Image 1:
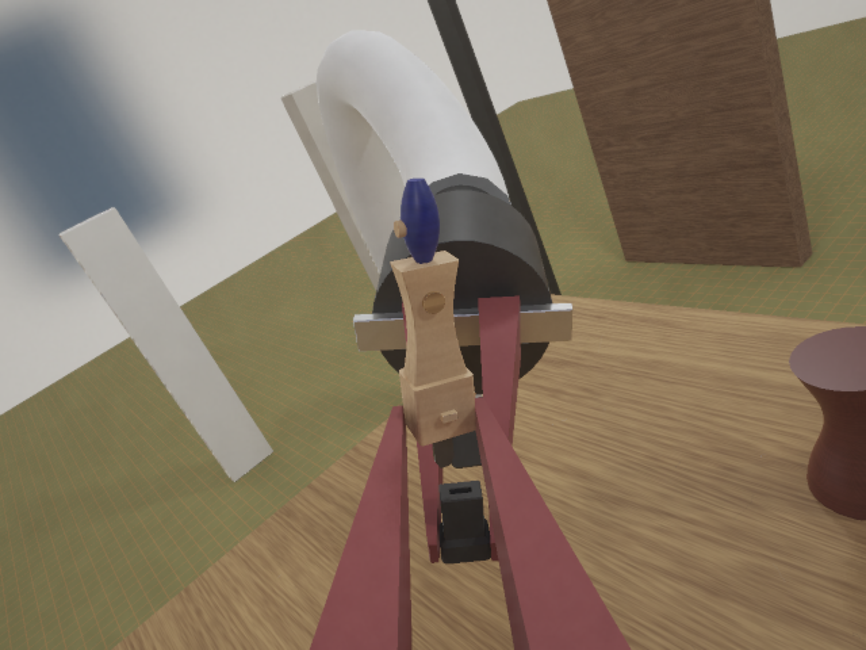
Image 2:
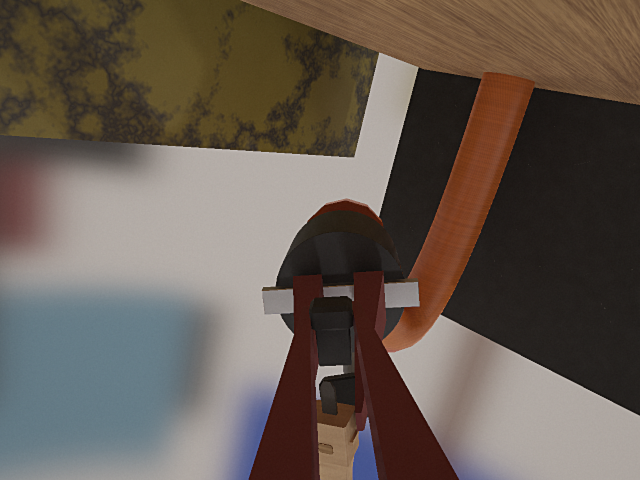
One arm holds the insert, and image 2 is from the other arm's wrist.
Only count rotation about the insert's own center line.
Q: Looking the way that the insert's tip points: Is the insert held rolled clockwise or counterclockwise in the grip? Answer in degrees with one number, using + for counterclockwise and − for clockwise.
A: +19

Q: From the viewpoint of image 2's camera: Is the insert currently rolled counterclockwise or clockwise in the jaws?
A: Clockwise
